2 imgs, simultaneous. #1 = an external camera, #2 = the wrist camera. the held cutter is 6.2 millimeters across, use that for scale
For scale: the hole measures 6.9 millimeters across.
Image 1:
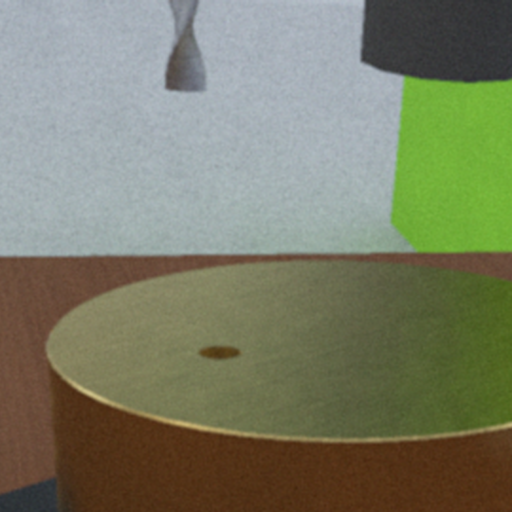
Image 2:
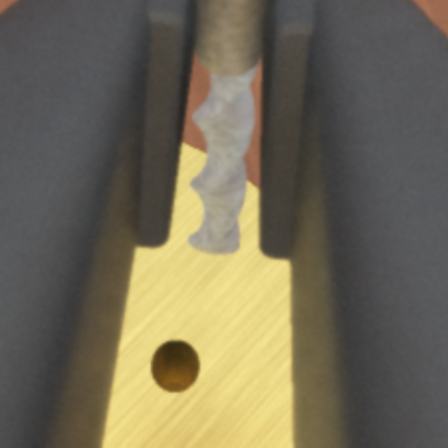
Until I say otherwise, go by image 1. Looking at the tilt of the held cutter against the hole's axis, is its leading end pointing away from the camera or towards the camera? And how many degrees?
0.5° away
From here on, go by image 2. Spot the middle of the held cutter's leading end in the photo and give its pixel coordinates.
(213, 242)
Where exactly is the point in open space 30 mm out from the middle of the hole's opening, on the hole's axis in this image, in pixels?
(177, 290)
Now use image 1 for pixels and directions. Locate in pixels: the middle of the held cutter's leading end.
(185, 90)
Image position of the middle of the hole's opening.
(219, 352)
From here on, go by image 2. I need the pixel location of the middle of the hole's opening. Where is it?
(175, 365)
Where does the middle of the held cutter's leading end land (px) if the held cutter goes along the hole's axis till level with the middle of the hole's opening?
(205, 353)
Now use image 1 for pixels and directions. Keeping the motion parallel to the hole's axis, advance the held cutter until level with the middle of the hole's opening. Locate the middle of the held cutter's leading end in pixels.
(193, 355)
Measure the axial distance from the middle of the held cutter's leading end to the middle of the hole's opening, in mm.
41.0
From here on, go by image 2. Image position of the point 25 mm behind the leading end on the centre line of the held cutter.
(221, 147)
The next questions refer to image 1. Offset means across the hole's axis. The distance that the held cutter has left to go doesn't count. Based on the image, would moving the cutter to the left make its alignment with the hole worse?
Yes
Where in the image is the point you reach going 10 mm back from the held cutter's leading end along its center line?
(183, 19)
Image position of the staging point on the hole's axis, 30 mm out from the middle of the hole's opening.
(216, 163)
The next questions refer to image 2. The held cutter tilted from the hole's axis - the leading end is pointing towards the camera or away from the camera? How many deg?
0.5° towards
